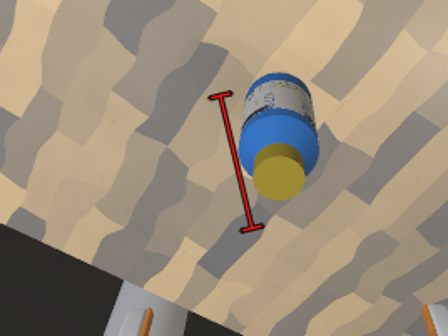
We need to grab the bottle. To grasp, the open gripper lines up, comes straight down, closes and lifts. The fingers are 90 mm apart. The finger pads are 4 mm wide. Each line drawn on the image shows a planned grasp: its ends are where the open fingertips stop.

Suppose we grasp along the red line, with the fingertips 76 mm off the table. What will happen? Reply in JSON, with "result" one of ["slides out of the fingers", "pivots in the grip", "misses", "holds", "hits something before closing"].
{"result": "misses"}
